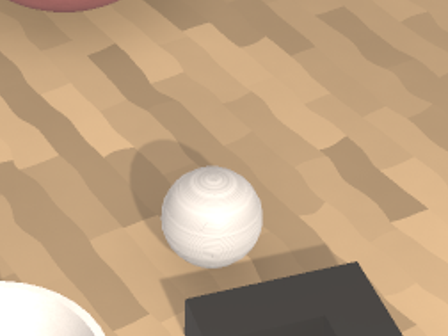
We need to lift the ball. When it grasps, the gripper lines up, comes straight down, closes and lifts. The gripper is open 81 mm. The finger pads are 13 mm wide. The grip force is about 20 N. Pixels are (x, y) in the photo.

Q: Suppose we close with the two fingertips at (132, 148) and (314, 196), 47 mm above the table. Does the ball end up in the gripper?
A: No.
